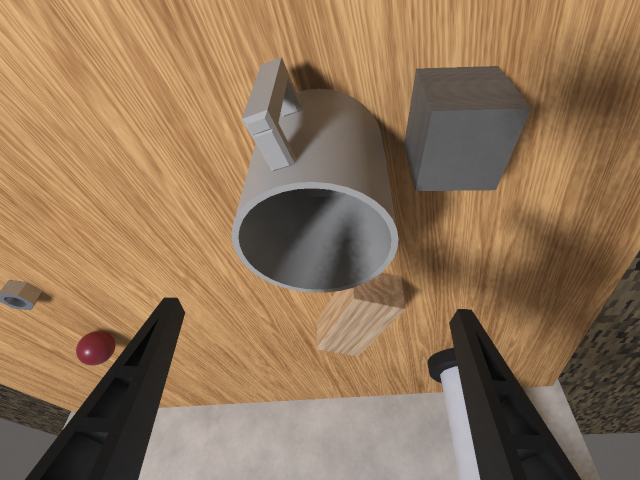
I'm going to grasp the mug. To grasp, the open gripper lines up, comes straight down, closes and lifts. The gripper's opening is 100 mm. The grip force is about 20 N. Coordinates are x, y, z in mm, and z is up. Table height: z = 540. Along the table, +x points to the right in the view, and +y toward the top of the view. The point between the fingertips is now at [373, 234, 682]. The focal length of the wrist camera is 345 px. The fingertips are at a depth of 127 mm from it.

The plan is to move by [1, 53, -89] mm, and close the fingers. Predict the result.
The fingers miss it, and close on air.

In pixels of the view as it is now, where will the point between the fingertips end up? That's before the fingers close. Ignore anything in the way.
[326, 63]

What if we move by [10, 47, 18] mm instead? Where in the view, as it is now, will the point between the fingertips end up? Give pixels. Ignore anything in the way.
[358, 275]

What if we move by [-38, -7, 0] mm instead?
[219, 317]
